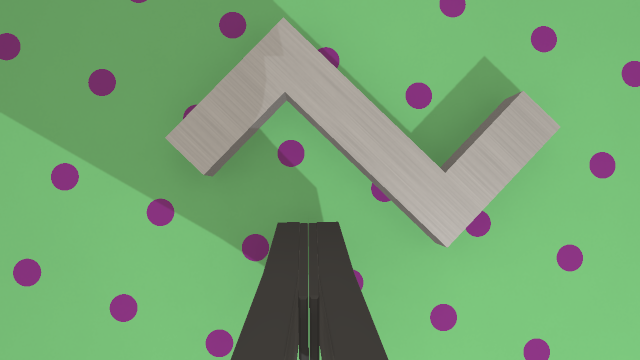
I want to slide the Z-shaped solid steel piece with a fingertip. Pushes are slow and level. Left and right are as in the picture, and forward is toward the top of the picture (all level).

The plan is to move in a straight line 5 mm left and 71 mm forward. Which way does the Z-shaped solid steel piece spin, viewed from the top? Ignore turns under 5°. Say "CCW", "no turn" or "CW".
CW

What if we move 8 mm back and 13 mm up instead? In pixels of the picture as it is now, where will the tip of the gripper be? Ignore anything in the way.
(308, 290)
